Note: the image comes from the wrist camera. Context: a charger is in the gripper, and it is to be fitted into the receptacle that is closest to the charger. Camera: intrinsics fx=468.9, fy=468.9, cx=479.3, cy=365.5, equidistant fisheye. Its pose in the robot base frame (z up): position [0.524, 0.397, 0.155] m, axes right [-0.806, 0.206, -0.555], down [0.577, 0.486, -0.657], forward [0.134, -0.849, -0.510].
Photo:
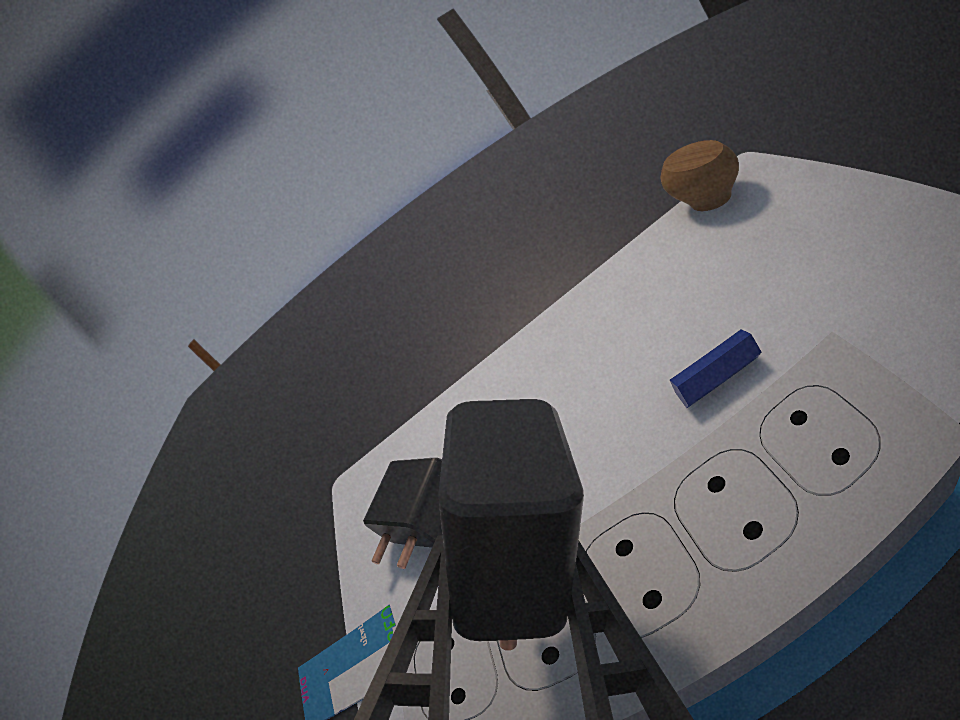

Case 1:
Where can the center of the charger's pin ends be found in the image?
(506, 615)
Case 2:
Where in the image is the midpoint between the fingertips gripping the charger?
(505, 543)
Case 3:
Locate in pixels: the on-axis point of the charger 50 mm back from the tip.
(506, 461)
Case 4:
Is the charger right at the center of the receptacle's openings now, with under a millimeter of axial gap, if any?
no
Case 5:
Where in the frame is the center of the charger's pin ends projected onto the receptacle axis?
(510, 611)
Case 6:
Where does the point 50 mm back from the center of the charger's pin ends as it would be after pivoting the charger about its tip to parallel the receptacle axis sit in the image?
(371, 533)
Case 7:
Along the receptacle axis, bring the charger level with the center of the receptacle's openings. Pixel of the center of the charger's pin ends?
(537, 632)
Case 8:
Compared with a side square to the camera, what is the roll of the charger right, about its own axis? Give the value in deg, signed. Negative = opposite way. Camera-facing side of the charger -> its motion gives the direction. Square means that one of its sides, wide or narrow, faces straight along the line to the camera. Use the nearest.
3
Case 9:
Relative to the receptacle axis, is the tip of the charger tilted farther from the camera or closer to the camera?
farther
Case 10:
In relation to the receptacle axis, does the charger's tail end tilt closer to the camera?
yes
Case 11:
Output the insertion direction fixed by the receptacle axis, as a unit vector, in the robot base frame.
[0.00, 0.00, -1.00]
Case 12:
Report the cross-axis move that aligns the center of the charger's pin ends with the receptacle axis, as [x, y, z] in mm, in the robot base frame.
[-1.5, -0.7, 0.0]
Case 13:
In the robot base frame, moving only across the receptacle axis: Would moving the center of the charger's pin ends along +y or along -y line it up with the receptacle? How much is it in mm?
-y, 0.7 mm
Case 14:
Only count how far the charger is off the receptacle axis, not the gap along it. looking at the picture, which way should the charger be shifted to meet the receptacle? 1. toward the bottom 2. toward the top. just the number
2
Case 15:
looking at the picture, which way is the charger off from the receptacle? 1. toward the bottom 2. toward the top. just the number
1
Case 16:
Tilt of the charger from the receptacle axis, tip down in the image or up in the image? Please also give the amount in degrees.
down, 32°
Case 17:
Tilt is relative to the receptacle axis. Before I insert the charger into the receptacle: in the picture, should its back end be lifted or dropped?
Dropped
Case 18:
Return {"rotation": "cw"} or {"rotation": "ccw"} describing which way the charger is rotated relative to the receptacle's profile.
{"rotation": "cw"}
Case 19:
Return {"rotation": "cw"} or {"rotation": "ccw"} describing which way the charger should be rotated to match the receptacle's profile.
{"rotation": "ccw"}
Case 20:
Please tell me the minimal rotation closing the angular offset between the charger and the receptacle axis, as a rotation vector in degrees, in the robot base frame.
[-8, 34, 0]
